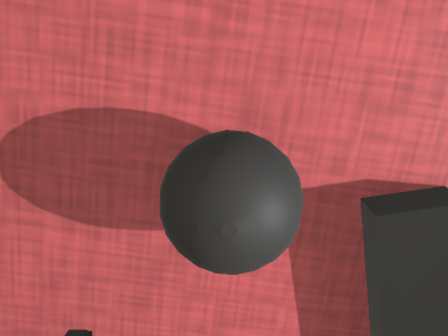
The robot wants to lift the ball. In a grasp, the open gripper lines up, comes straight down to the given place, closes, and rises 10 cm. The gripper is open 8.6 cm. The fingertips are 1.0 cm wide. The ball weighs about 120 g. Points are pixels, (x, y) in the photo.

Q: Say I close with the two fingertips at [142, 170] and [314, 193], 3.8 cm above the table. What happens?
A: It's held firmly, and lifts cleanly.
